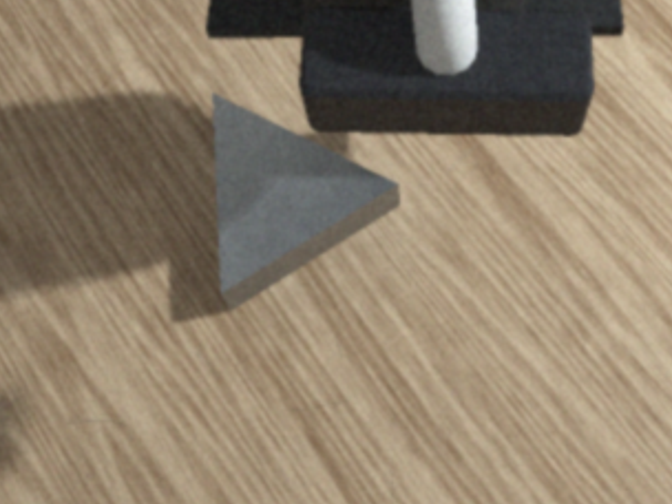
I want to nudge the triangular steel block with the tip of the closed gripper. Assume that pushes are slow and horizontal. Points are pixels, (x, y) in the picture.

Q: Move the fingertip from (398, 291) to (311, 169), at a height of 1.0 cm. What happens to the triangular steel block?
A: It slides, and turns counterclockwise by about 40° (seen from above).
